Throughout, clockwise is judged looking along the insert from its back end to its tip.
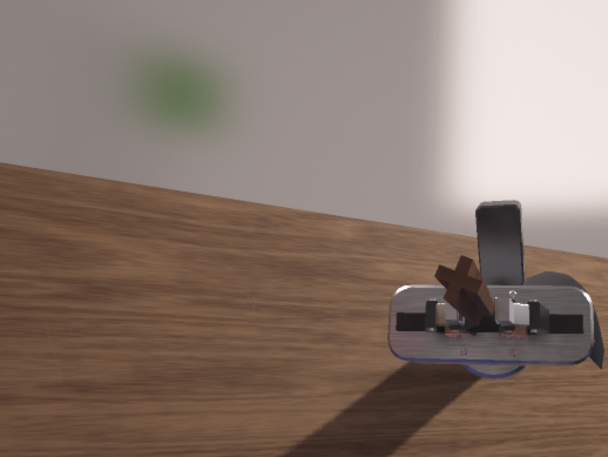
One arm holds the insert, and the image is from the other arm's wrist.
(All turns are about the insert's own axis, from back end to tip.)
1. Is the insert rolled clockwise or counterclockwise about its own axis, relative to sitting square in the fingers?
counterclockwise
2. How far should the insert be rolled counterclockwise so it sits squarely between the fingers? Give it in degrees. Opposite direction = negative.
-21.1
